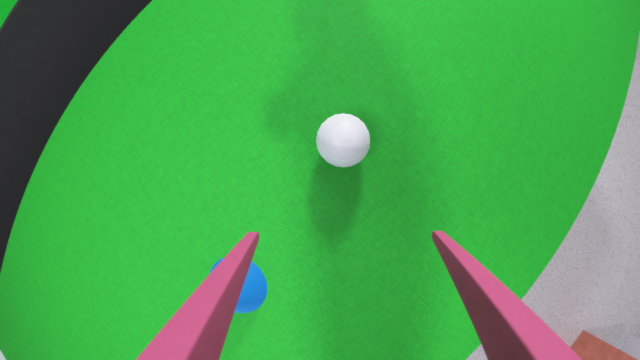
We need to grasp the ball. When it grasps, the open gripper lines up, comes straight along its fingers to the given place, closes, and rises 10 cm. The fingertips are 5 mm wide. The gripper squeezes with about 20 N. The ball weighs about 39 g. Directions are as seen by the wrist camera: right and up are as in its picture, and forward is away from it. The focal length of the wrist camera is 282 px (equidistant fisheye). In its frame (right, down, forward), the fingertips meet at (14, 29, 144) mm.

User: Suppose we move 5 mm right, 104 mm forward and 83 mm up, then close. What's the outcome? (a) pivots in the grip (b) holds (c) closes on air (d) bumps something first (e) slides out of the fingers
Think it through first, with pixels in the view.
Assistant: Open fingertips: (289, 120) and (392, 120)
Their height above the table: 38 mm
Way in: clear.
The fingers overlap it by 11 mm from their tips.
They meet a corner or a slope.
That's too steep for friction to hold.
Answer: e
